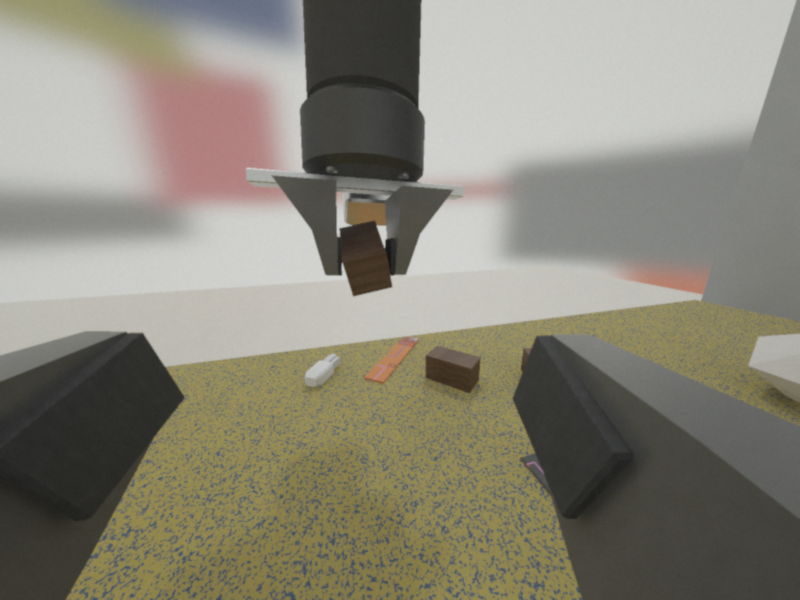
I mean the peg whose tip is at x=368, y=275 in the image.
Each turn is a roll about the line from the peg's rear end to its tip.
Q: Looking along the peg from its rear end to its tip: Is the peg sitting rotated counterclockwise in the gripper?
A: no
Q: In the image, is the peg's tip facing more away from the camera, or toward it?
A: toward
